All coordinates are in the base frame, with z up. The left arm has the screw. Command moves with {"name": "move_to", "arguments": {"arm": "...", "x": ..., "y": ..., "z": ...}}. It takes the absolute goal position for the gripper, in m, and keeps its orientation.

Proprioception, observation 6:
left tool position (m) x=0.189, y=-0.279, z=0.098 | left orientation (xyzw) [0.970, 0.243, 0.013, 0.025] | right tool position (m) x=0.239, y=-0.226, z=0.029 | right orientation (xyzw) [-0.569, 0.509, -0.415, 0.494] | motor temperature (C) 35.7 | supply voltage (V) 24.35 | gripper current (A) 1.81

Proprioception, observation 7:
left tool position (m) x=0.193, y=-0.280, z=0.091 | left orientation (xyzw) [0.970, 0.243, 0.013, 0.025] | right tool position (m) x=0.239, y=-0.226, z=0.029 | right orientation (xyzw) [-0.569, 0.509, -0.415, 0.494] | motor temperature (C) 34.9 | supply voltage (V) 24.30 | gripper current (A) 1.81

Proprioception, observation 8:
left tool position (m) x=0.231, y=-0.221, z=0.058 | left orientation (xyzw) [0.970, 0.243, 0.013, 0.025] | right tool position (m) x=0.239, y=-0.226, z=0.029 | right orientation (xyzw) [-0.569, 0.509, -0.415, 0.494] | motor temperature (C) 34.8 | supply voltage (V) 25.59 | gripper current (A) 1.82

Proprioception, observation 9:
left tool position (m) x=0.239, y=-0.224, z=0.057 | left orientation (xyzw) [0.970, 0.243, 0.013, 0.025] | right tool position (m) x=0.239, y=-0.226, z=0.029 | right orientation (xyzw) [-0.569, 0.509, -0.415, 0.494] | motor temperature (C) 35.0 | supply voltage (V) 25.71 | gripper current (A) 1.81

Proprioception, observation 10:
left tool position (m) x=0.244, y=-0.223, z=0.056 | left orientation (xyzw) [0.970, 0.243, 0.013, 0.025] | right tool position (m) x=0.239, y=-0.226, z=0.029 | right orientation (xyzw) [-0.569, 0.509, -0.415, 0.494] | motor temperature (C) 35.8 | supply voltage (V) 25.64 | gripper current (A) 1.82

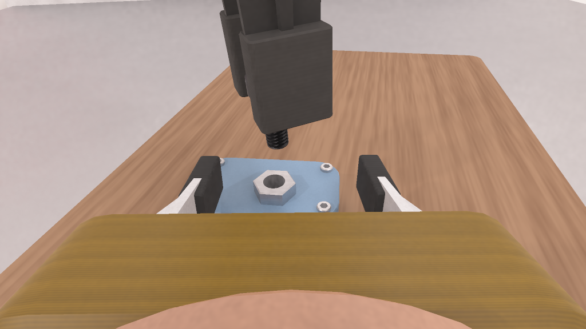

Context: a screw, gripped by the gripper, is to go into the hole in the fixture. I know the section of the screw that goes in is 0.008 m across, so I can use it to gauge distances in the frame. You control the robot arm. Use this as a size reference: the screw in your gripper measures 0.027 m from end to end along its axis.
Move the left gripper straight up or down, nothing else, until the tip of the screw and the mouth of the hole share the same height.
{"name": "move_to", "arguments": {"arm": "left", "x": 0.244, "y": -0.223, "z": 0.042}}

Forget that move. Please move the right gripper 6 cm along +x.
{"name": "move_to", "arguments": {"arm": "right", "x": 0.299, "y": -0.226, "z": 0.029}}

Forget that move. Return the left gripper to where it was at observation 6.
{"name": "move_to", "arguments": {"arm": "left", "x": 0.189, "y": -0.279, "z": 0.098}}
